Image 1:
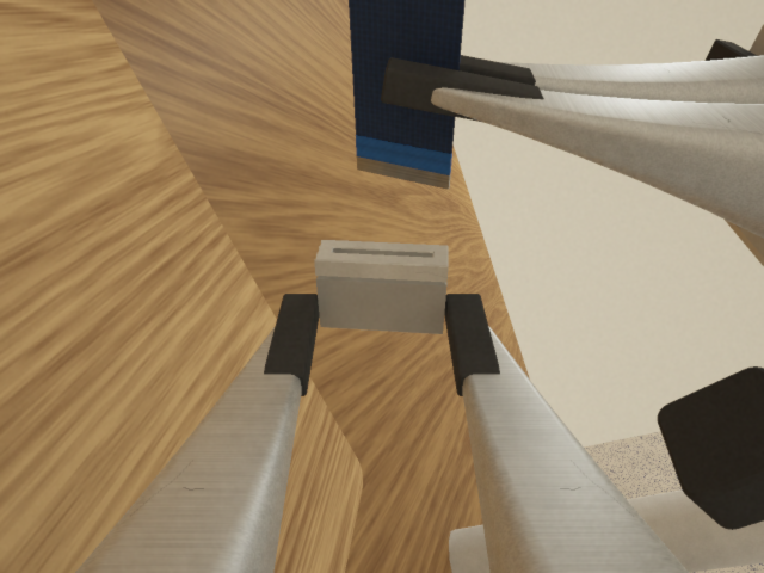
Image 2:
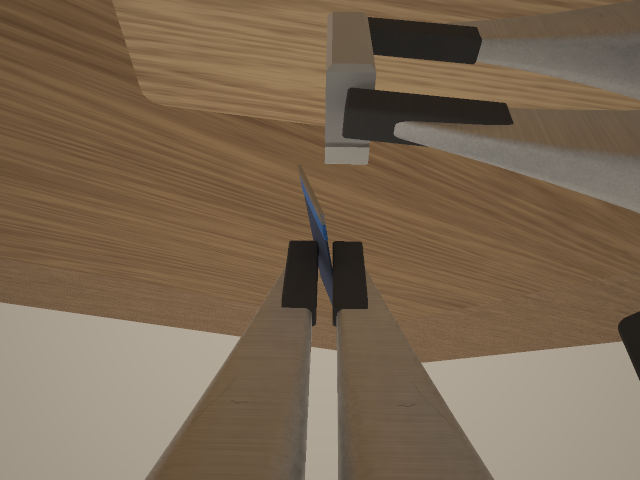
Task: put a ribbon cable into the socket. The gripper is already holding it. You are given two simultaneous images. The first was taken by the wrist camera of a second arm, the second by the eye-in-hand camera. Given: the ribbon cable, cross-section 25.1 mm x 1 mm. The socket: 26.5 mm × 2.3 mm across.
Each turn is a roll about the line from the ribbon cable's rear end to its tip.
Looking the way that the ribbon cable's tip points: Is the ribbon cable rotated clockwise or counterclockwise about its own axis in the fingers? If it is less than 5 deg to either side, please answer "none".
clockwise
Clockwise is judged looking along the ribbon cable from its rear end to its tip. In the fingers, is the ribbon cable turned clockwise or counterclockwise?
clockwise
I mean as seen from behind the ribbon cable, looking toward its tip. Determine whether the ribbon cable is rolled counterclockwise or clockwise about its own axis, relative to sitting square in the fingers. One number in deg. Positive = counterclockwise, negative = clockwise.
-17
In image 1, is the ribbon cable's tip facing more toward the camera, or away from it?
away
